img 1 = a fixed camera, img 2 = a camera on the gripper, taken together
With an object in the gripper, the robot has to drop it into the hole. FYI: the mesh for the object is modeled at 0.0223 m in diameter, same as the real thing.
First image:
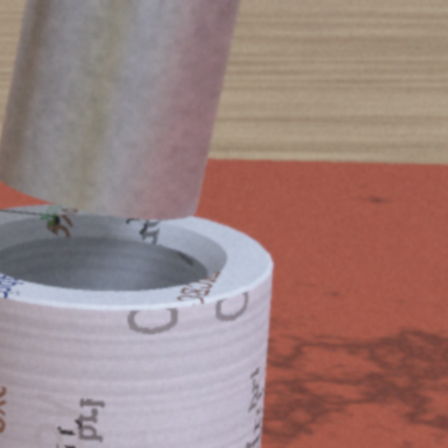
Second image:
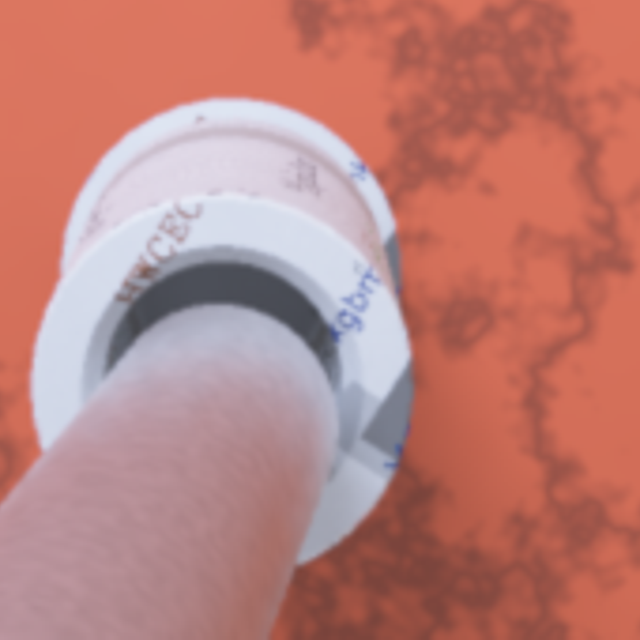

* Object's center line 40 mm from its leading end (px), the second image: (125, 588)

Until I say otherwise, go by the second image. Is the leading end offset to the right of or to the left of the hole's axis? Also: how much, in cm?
Right, 0.02 cm
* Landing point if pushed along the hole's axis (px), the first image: (92, 247)
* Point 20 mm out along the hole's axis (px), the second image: (217, 455)
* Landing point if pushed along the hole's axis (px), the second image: (223, 401)
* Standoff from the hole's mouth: 0.65 cm
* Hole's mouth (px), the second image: (222, 387)
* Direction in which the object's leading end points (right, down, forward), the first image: [-0.18, 0.94, 0.29]
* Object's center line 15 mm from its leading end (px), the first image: (122, 54)
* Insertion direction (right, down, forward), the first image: [-0.03, 0.94, 0.34]
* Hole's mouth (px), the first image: (98, 251)
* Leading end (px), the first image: (95, 190)

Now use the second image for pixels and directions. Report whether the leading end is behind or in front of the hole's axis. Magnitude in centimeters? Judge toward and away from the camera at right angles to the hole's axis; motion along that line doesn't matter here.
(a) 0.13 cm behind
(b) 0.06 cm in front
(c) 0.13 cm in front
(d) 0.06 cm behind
a

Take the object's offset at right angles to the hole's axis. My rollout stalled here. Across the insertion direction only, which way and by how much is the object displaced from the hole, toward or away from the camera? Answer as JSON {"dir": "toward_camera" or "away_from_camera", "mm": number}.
{"dir": "away_from_camera", "mm": 1.3}

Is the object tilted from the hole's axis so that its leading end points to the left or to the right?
Right
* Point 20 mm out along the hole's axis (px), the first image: (106, 70)
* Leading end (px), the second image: (222, 422)
